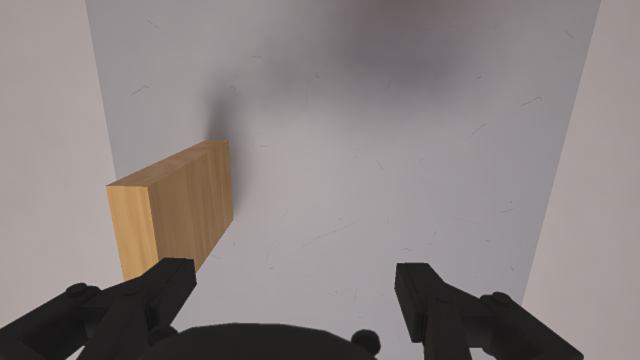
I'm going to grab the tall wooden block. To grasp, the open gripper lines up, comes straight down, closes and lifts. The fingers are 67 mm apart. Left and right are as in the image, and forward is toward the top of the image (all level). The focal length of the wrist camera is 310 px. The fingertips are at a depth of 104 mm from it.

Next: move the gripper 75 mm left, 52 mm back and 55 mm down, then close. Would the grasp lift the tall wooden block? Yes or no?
No

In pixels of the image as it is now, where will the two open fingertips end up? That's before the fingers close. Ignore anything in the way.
[114, 292] and [232, 295]

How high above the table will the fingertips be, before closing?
85 mm
